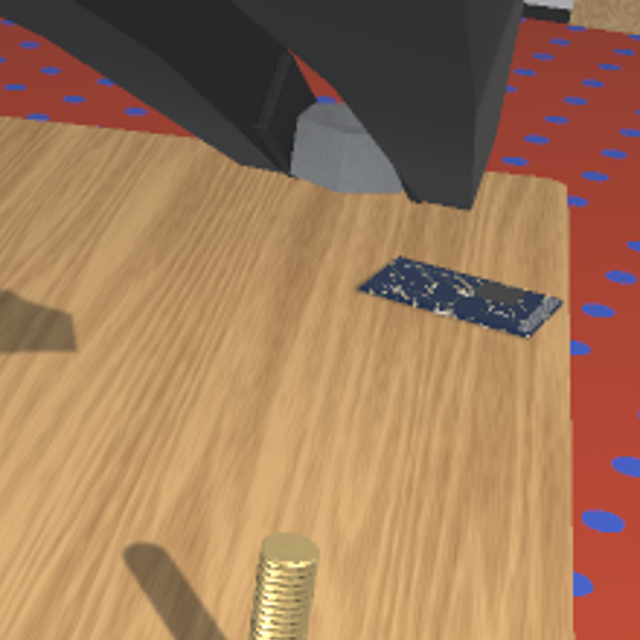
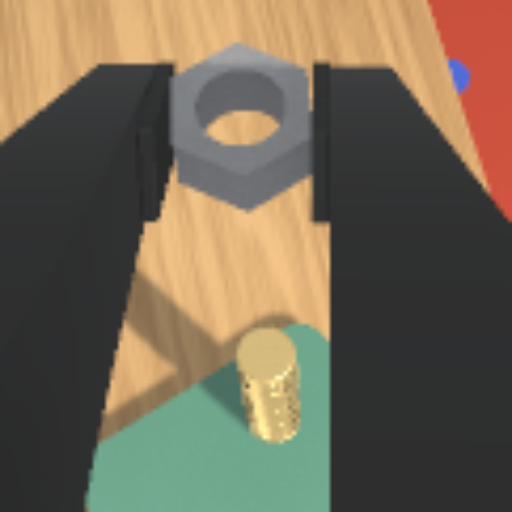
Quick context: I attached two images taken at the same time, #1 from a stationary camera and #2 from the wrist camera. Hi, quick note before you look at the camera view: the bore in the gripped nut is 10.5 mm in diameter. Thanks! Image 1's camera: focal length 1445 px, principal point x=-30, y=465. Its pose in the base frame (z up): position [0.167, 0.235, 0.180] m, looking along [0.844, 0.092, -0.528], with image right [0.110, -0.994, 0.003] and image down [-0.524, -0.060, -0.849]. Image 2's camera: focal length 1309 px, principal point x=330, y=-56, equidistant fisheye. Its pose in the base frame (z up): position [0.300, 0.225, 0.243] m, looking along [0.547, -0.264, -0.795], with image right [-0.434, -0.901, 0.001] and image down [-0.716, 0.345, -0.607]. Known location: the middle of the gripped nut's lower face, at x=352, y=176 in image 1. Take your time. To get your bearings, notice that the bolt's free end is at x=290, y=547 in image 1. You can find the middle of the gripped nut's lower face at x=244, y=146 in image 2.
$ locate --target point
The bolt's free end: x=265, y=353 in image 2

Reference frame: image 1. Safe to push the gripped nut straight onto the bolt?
No. Swing the gripped nut's upper end 3 degrees nearer to the camera, pivoting on its bottom. Move the gripped nut 1 mm to the left and 3 mm nearer to the camera. Then guide it straight on.
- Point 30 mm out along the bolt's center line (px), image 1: x=313, y=390
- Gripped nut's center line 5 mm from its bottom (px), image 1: x=358, y=142
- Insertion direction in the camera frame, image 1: [0.00, 0.85, 0.53]
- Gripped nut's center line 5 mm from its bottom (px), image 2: x=242, y=123
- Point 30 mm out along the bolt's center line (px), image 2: x=256, y=282
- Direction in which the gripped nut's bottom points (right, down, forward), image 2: [0.00, 0.66, 0.75]
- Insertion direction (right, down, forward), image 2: [0.00, 0.61, 0.79]
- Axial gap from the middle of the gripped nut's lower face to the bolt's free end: 64 mm
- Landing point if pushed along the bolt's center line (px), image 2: x=266, y=334
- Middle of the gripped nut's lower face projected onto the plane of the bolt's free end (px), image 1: x=298, y=538
